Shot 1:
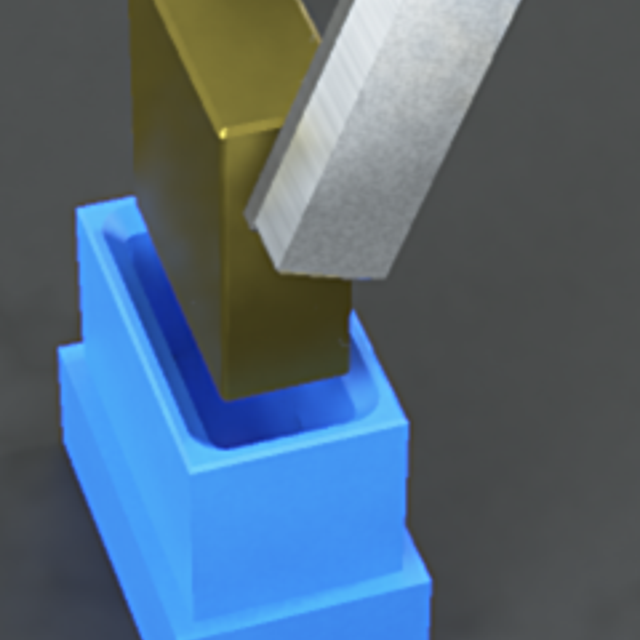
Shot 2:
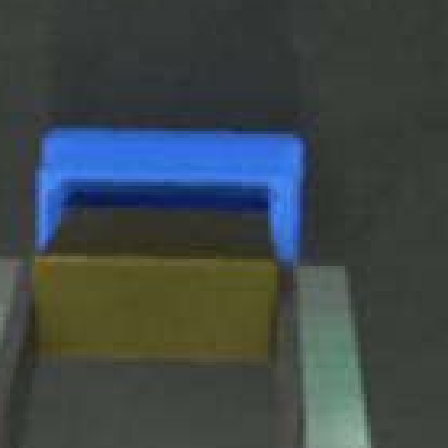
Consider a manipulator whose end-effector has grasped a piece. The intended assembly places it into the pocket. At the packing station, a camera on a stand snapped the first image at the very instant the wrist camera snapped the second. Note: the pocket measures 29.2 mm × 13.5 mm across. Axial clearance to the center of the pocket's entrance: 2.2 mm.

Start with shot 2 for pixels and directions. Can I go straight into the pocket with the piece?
Yes. It's lined up and straight, so push it straight in.
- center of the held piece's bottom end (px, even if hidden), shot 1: (240, 289)
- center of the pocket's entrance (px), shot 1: (238, 310)
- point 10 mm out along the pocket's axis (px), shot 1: (237, 228)
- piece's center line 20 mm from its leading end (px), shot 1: (239, 120)
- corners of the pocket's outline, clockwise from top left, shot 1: (119, 221), (260, 192), (361, 403), (214, 437)
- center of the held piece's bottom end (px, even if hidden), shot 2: (167, 250)
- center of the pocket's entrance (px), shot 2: (165, 244)
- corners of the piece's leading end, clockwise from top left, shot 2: (71, 210), (264, 214), (262, 289), (71, 285)
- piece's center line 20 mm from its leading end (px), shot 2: (160, 285)
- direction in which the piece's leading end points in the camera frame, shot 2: [-0.03, -0.17, 0.99]
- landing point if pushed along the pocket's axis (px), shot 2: (168, 246)
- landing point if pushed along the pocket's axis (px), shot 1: (240, 307)
